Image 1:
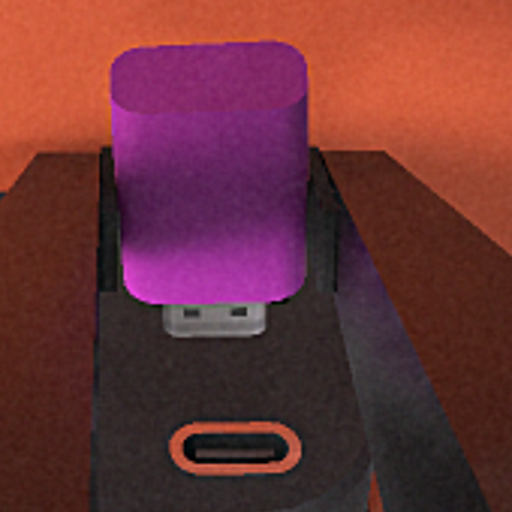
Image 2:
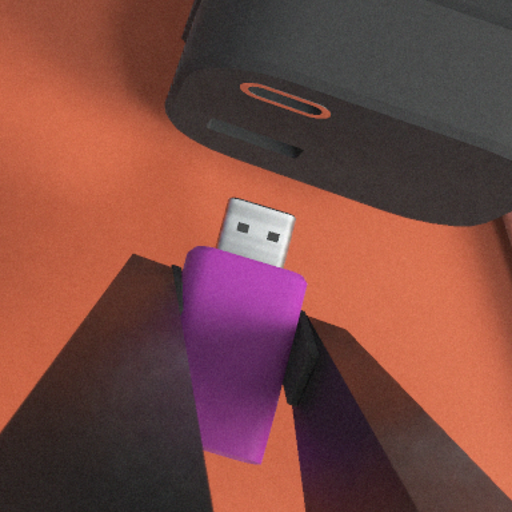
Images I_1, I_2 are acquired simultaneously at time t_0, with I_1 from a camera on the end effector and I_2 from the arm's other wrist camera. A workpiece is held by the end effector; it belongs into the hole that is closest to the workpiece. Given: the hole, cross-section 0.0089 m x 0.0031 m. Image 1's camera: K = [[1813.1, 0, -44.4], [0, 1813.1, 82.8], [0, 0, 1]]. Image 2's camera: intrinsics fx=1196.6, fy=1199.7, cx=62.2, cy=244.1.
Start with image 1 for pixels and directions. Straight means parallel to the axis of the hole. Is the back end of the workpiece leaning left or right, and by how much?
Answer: Left, 3°

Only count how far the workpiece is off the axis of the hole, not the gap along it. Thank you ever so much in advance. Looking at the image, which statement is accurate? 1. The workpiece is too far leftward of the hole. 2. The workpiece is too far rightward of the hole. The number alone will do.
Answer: 1

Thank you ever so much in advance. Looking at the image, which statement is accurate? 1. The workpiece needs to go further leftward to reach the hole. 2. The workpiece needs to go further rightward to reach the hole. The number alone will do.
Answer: 2

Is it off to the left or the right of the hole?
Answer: left

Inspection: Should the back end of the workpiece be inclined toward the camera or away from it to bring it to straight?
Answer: The back end should be inclined 2° away from the camera.

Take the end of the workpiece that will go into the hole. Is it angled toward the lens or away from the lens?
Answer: Away from the lens

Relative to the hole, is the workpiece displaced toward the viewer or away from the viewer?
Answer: Away from the viewer

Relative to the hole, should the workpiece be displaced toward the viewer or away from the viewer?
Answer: Toward the viewer

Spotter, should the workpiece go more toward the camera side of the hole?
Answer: Yes
